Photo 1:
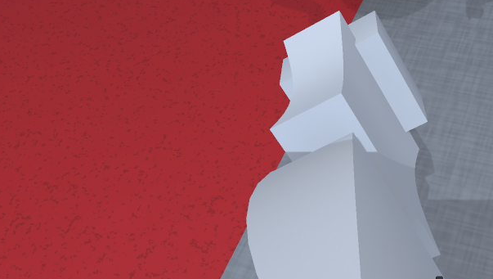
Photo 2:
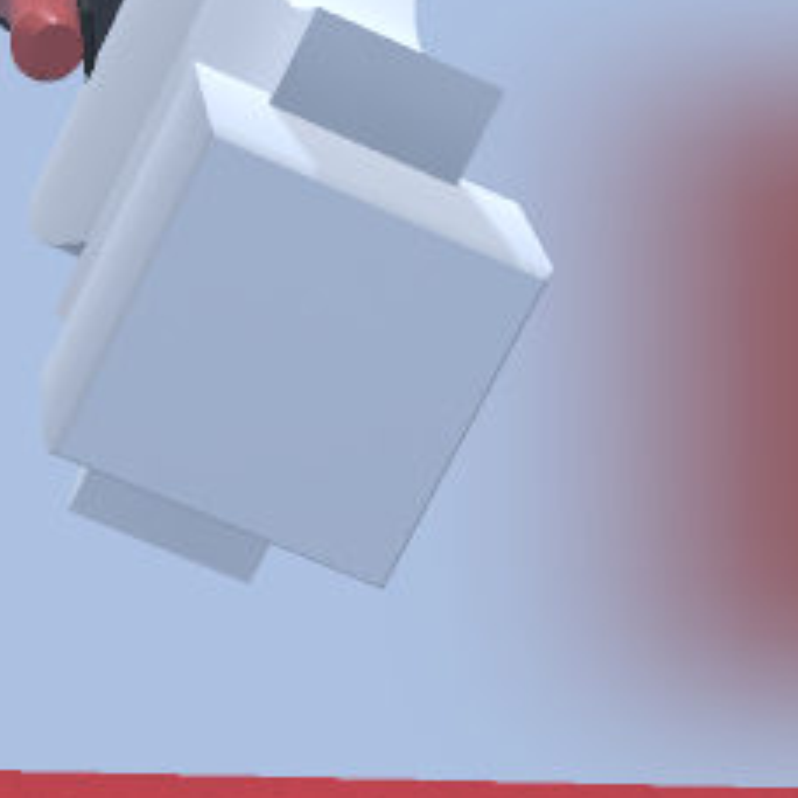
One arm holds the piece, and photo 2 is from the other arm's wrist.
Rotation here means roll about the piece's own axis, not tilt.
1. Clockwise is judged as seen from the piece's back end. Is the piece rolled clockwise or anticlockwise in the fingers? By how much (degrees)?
29° anticlockwise
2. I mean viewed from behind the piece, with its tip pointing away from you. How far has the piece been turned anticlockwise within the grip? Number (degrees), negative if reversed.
+29
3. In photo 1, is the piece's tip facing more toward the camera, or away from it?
Away
